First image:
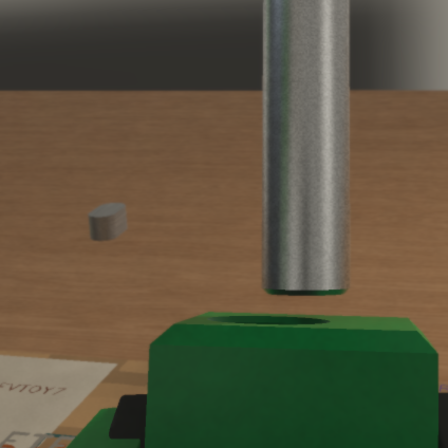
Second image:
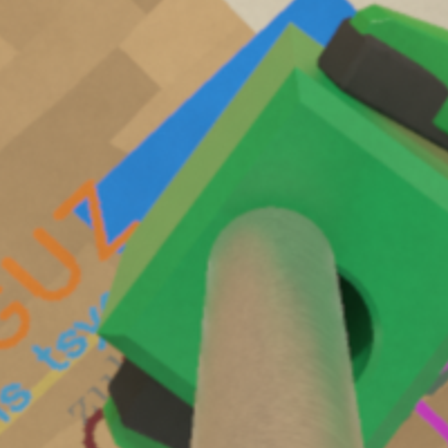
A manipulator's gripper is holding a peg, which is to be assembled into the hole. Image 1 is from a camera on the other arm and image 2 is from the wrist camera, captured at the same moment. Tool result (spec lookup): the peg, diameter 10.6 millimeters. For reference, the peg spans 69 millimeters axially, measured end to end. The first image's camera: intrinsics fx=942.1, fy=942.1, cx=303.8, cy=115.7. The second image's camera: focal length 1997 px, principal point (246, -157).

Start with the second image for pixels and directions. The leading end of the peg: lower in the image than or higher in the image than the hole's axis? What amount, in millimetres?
7 mm higher
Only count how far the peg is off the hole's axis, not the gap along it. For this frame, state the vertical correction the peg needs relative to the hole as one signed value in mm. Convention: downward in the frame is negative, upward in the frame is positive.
-7 mm
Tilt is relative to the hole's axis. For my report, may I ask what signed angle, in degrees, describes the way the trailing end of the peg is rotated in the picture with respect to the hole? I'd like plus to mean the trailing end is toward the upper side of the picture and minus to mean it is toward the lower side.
-1.8°
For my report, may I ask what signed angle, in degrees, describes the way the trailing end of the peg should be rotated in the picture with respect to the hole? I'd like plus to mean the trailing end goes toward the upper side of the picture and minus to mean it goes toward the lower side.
+1.8°
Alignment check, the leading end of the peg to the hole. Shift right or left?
Right
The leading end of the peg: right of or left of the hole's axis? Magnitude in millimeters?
2 mm left
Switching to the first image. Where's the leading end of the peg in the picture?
(305, 293)
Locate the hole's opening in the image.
(268, 320)
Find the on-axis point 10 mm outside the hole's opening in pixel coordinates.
(271, 230)
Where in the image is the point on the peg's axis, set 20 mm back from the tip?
(305, 125)
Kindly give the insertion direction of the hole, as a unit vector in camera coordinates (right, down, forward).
[-0.02, 0.99, -0.15]
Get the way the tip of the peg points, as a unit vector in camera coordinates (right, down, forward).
[0.00, 0.99, -0.13]
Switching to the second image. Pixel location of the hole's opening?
(300, 337)
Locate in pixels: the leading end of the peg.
(271, 268)
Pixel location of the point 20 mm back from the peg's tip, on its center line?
(273, 337)
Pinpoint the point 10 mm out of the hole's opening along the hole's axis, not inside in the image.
(302, 369)
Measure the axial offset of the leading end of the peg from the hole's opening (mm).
3
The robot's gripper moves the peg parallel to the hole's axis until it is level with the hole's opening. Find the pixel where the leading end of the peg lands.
(271, 260)
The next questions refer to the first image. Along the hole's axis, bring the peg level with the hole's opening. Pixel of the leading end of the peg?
(305, 317)
